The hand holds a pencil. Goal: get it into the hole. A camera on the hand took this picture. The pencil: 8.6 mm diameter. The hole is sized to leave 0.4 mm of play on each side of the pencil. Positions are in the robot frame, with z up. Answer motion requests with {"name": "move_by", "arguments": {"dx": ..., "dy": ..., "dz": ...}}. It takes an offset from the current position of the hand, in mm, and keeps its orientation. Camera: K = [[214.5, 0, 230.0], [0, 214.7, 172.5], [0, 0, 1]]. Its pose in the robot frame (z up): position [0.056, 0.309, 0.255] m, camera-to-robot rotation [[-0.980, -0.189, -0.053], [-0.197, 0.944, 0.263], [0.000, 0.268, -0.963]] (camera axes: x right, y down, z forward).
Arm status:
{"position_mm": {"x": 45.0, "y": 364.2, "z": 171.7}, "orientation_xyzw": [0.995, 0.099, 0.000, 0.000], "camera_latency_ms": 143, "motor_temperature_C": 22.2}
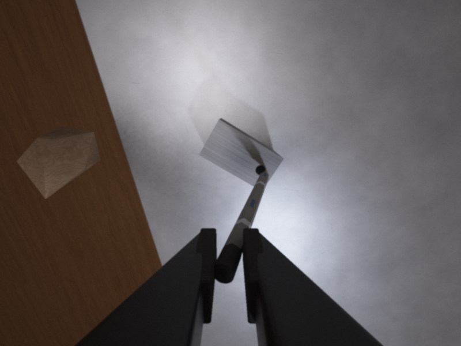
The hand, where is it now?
{"x": 45.0, "y": 364.2, "z": 171.7}

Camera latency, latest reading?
143 ms
